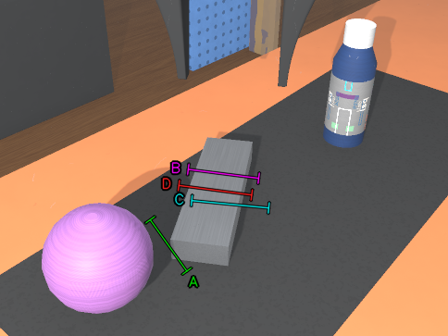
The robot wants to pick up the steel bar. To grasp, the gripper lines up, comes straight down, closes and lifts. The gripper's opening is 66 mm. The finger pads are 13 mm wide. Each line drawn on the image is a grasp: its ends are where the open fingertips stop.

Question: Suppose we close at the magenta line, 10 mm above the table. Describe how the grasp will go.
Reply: It swings in the fingers, since they grip too far from its center of mass.
